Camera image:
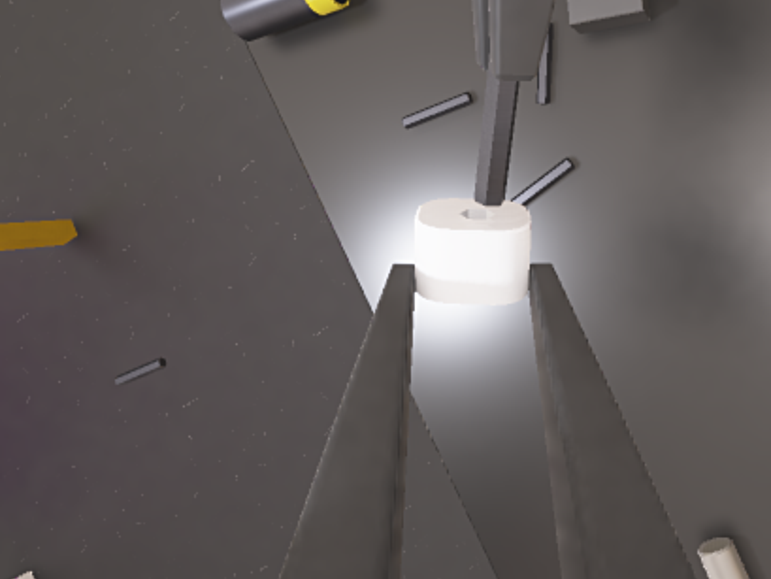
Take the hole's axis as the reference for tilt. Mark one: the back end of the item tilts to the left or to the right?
right
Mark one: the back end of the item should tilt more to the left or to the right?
left
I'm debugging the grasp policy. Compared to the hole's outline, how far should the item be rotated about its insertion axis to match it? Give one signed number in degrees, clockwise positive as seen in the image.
15.3°
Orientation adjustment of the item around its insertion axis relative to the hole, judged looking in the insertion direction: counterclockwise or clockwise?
clockwise
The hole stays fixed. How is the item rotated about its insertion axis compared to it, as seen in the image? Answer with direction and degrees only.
counterclockwise 15.3 degrees
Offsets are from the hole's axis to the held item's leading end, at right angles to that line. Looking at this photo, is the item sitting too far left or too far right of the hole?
It's sitting too far right.
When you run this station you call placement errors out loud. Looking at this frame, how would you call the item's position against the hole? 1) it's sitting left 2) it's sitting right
2
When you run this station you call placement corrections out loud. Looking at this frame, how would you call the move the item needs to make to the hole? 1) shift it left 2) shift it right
1
